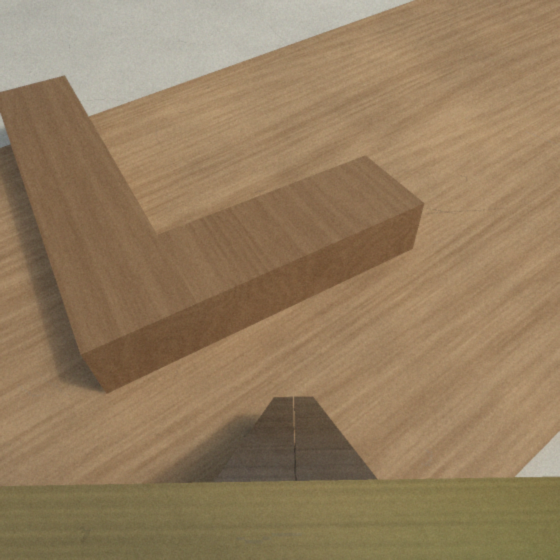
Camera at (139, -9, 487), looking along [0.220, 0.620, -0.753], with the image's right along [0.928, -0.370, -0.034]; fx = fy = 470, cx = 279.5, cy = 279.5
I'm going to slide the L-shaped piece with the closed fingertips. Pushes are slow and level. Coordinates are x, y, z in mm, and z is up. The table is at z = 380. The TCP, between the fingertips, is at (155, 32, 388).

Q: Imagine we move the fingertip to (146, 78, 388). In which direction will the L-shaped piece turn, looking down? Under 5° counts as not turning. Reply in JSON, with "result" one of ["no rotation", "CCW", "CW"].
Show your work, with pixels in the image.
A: The push goes from (294, 422) to (198, 288).
In the image, it goes mostly up.
The center of mass is at (146, 209).
The push's line passes through the center of mass.
Pushing up, through the center of mass, slides it with almost no turn.
Answer: {"result": "no rotation"}
